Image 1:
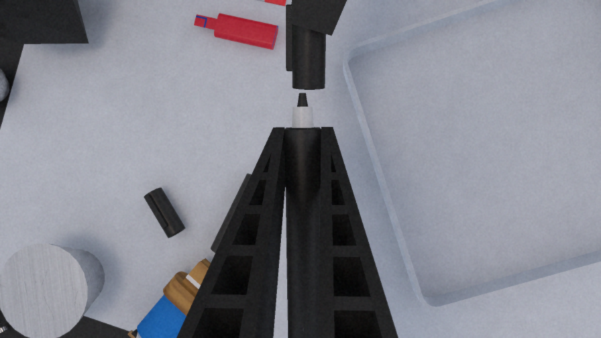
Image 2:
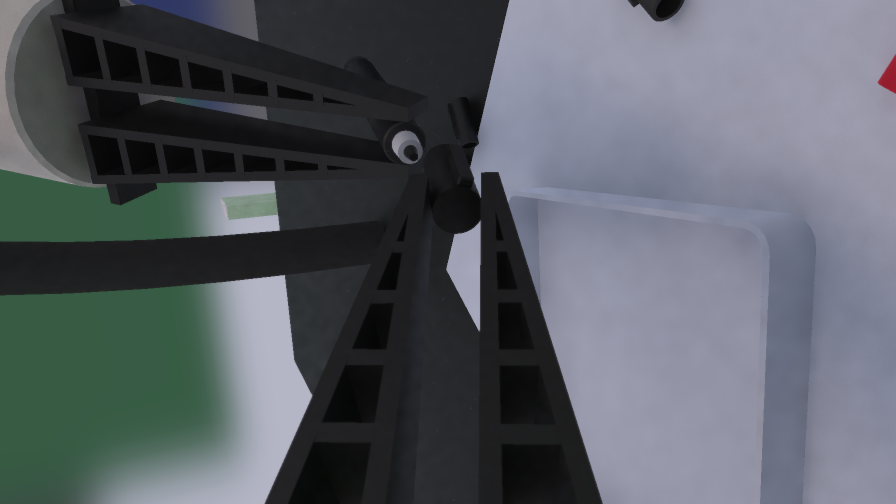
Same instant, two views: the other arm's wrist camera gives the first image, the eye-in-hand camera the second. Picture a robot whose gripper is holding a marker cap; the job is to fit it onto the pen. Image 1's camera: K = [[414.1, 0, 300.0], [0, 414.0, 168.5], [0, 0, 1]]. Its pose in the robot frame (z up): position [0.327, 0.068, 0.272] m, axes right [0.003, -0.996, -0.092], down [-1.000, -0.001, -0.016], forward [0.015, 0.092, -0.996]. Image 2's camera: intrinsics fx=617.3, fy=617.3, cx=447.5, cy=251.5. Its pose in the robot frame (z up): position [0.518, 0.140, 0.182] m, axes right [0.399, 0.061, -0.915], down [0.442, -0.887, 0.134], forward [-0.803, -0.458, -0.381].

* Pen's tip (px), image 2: [413, 157]
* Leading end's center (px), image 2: [444, 164]
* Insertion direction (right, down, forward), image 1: [0.01, 0.99, 0.13]
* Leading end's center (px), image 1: [308, 88]
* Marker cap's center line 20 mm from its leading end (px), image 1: [309, 34]
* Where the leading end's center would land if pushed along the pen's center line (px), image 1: [308, 94]

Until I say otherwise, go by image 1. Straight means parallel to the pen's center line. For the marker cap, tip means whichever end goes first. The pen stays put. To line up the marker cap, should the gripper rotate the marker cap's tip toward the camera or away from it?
Rotate the tip 8° toward the camera.
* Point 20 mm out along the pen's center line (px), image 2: [429, 182]
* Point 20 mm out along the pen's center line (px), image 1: [301, 37]
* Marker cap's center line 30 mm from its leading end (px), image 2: [457, 208]
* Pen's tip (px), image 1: [302, 93]
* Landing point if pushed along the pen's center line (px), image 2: [442, 162]

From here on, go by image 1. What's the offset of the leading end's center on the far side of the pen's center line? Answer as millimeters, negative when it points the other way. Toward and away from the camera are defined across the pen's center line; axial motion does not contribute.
9
